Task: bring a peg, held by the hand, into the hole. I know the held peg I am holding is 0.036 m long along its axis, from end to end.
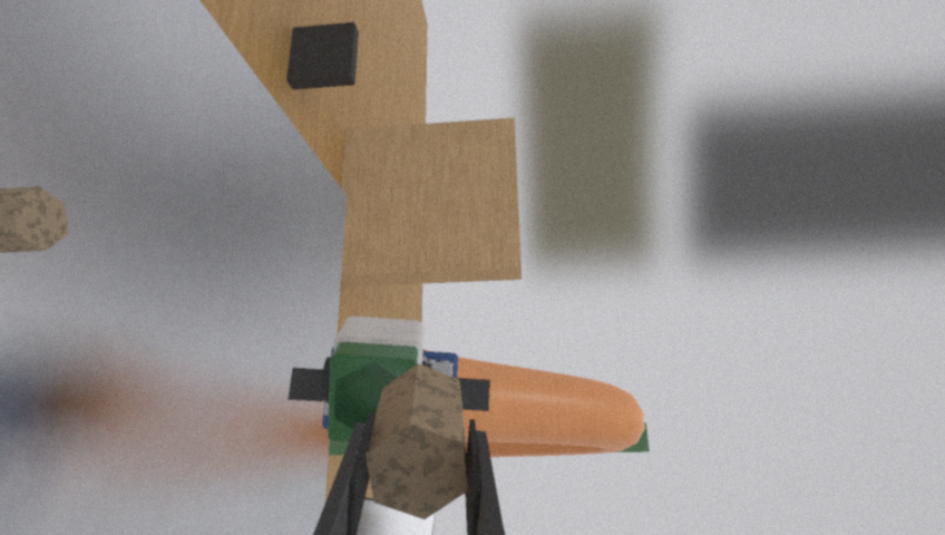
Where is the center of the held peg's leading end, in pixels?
(423, 403)
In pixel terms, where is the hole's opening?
(371, 401)
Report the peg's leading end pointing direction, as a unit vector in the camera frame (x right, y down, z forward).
[-0.05, -0.24, 0.97]
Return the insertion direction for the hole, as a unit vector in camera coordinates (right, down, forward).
[-0.06, -0.24, 0.97]
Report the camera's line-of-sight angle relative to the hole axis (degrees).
29 degrees
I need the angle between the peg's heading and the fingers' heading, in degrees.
0 degrees
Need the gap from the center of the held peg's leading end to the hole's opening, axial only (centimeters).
2.45 cm
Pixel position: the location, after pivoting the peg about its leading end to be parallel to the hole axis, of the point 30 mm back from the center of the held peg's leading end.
(420, 459)
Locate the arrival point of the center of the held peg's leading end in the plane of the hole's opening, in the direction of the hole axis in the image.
(426, 370)
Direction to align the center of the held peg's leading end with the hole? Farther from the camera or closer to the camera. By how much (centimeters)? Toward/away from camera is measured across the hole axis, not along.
Farther, 1.54 cm
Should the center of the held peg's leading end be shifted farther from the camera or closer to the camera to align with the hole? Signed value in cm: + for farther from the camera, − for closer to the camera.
+1.54
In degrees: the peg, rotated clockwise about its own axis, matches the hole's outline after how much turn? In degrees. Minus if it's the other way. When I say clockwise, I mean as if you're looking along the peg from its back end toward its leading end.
+11
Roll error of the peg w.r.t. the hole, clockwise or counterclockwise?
Counterclockwise
